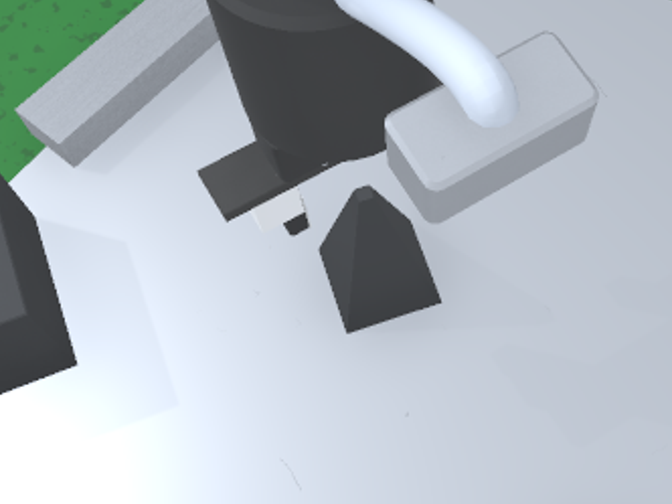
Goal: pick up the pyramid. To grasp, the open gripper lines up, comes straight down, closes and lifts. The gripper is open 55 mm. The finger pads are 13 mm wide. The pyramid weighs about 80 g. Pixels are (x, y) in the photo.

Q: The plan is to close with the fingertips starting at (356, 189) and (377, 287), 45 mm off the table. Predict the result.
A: It's held firmly, and lifts cleanly.
